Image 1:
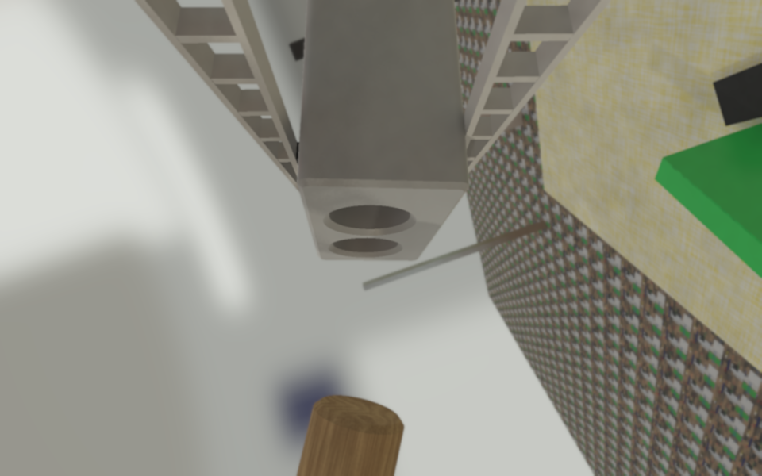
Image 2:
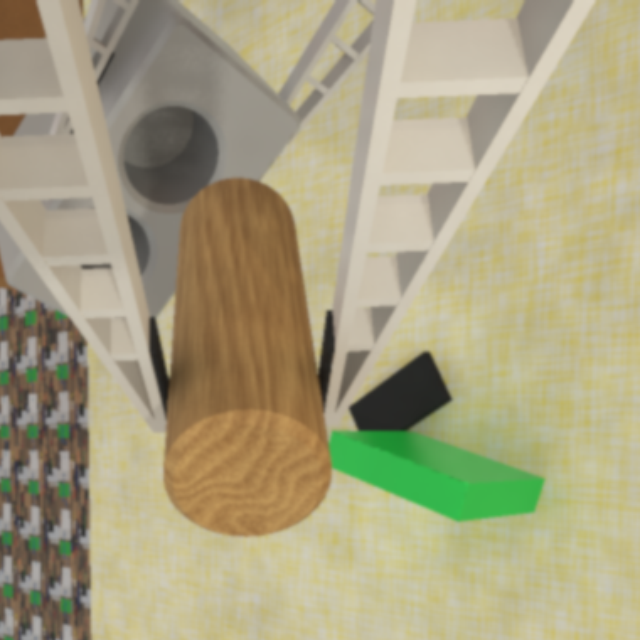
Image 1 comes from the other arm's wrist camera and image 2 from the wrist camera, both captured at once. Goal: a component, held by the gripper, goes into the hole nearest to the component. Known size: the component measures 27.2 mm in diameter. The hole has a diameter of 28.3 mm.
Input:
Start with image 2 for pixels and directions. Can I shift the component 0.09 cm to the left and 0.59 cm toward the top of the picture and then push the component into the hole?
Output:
No. That move goes the wrong way. Swing the component's rear end 16 degrees to the right, pivoting on its leading end. Shift the component 0.09 cm to the left and 0.59 cm toward the bottom of the picture. Then slide it straight in.
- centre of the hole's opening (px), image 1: (369, 222)
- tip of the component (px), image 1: (360, 409)
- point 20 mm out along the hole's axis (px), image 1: (370, 278)
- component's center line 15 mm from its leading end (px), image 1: (348, 462)
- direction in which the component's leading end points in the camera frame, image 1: [0.22, -0.97, 0.13]
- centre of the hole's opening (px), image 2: (173, 159)
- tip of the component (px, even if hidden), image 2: (237, 231)
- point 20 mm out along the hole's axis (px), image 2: (191, 188)
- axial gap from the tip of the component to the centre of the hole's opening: 5.96 cm
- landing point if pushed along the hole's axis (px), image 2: (175, 138)
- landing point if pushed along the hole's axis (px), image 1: (361, 217)
